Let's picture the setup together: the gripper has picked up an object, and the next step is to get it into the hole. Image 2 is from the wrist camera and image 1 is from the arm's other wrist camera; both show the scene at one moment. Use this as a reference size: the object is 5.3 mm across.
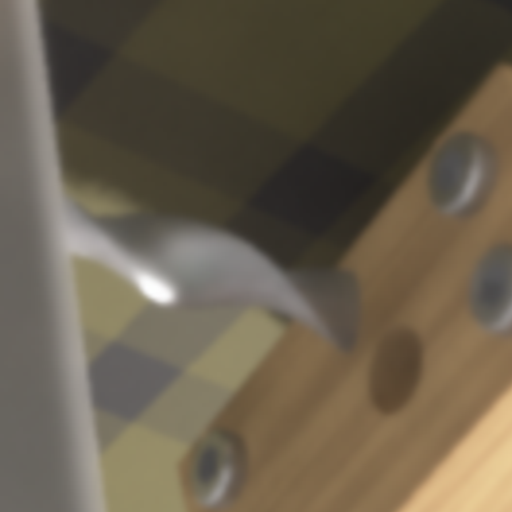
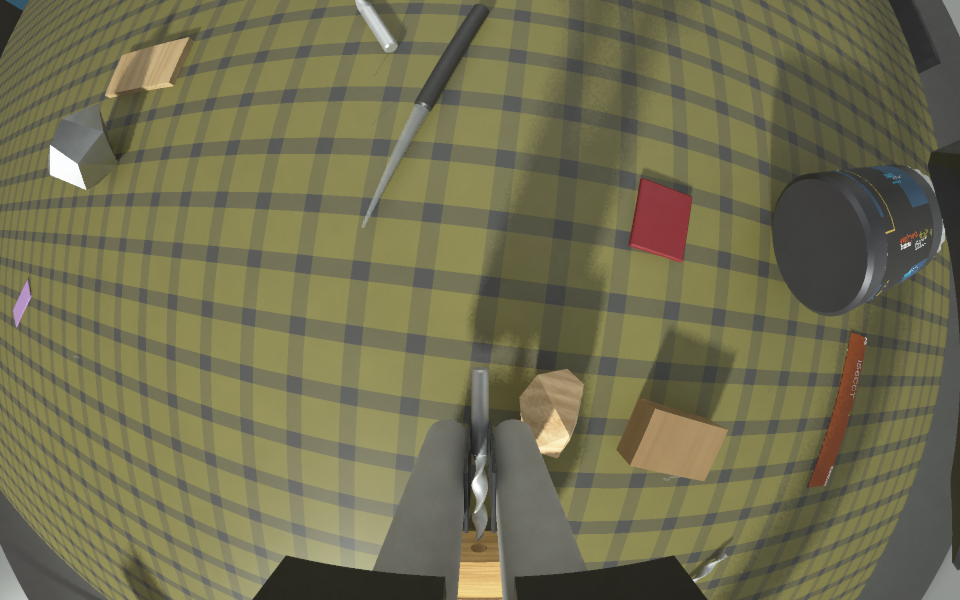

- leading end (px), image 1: [349, 312]
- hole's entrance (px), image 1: [395, 368]
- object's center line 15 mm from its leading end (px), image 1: [139, 250]
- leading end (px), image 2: [479, 536]
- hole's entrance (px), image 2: [478, 547]
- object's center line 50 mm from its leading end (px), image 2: [480, 407]
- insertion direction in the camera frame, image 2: [0.00, 1.00, 0.02]
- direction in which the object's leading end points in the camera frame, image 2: [0.00, 1.00, 0.05]
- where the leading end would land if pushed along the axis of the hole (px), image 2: [479, 542]
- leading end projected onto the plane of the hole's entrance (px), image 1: [383, 322]

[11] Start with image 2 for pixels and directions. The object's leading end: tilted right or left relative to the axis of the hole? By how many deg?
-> left, 0.2 degrees

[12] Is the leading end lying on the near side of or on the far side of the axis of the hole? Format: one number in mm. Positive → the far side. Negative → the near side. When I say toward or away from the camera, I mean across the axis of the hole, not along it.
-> 3

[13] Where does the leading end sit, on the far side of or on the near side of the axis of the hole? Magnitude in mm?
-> far side, 3 mm

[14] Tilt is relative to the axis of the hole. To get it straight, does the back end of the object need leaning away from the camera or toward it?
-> Away from the camera

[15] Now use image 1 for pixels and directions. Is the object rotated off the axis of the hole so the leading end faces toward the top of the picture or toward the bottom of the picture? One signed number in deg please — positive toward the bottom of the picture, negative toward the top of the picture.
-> -1.0
